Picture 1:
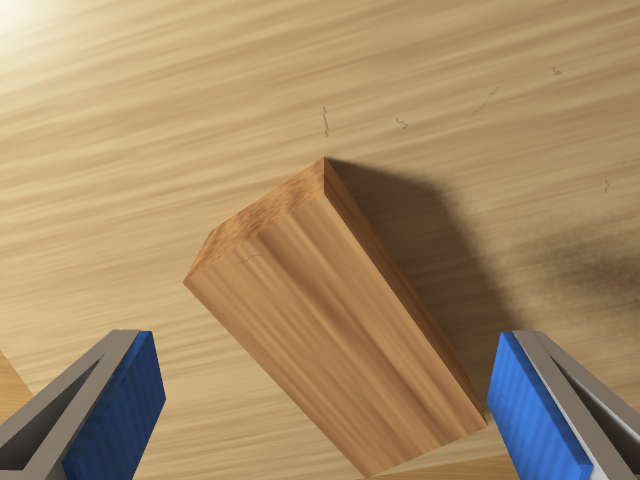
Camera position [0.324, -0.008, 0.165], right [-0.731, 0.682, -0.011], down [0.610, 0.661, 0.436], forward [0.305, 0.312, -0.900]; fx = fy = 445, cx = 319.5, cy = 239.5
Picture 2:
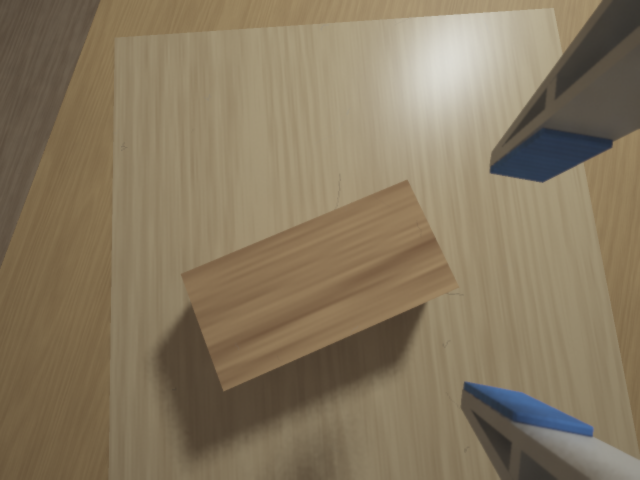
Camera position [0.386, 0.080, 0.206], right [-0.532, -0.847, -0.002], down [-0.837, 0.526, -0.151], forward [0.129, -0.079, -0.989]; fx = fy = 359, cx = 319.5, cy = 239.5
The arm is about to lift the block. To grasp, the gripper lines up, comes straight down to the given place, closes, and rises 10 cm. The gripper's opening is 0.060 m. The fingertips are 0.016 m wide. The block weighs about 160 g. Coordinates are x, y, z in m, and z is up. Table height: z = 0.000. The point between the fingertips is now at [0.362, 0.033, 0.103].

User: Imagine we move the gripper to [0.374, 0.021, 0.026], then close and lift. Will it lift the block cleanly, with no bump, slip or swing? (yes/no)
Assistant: no

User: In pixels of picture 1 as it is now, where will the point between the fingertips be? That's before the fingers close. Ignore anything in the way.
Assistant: [273, 204]

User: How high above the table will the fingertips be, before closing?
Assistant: 0.026 m

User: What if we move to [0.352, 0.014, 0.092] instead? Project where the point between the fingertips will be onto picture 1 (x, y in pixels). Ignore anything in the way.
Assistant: [292, 235]

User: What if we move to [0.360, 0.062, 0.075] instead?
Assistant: [409, 351]
